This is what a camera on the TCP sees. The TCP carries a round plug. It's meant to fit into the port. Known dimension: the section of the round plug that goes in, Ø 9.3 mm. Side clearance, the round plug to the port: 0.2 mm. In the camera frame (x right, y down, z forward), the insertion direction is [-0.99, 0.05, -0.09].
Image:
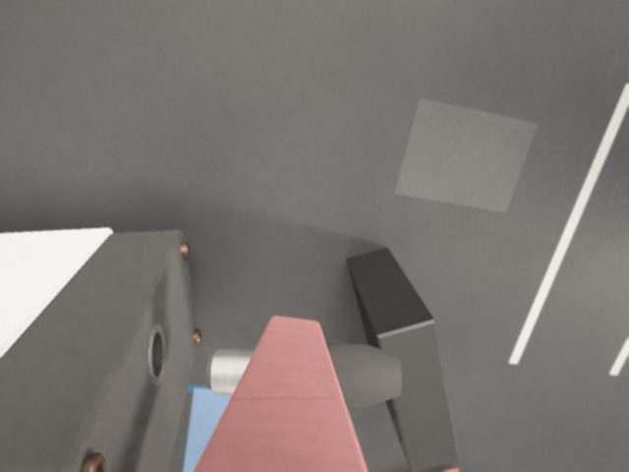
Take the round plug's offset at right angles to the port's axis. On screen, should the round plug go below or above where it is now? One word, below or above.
above
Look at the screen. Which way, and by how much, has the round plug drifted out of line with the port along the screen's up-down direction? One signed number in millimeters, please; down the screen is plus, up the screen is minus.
+4 mm
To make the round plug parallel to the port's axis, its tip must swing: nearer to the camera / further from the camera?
Nearer
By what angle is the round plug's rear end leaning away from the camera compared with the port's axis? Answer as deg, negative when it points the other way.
-7
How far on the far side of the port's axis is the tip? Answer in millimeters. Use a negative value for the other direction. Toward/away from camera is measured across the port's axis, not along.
-2
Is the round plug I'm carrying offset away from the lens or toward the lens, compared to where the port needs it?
It's offset toward the lens.
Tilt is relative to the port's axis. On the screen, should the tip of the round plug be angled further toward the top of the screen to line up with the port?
No
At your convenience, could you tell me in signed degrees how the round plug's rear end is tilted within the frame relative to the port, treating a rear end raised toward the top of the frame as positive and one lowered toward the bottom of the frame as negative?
-5°
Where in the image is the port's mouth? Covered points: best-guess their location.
[157, 354]
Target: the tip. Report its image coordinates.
[210, 371]
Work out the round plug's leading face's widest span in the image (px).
31 px
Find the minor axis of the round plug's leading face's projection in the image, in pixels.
8 px
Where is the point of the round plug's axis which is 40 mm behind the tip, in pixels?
[397, 375]
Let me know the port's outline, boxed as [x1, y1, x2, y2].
[151, 331, 163, 377]
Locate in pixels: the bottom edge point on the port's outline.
[157, 377]
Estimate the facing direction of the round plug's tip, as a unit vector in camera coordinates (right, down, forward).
[-1.00, -0.01, 0.05]
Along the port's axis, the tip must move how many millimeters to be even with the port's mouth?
12 mm
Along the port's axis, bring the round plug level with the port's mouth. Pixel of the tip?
[154, 375]
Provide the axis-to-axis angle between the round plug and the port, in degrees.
9 degrees
